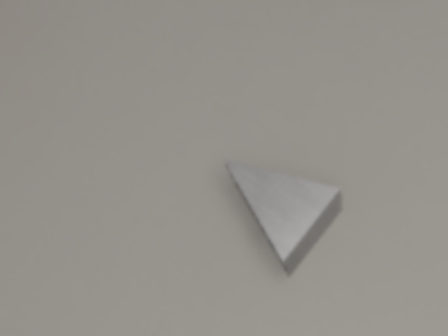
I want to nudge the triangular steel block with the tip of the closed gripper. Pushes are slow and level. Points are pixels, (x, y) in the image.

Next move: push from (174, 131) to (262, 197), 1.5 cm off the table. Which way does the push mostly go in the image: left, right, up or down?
right

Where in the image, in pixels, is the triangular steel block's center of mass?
(285, 213)

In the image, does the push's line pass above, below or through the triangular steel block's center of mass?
Through it

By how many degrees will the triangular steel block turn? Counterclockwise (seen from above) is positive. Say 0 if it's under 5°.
0
